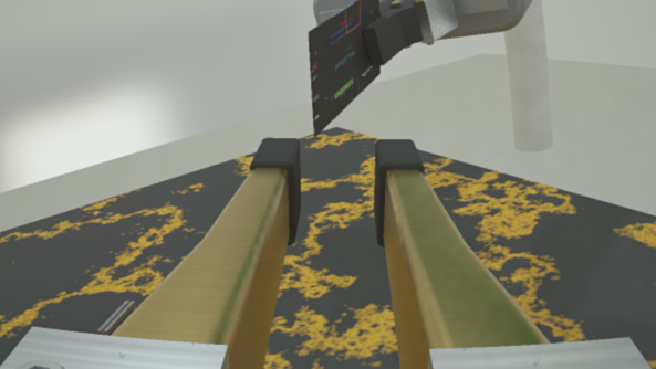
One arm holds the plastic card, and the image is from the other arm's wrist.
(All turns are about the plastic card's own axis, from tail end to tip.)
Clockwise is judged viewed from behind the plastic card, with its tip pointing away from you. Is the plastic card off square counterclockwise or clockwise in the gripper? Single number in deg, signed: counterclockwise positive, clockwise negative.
15.1
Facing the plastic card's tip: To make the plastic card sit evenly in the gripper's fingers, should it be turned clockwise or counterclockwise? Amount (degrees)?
15.1° counterclockwise
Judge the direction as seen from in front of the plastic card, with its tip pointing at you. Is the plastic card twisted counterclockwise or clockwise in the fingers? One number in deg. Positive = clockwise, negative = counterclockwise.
15.1
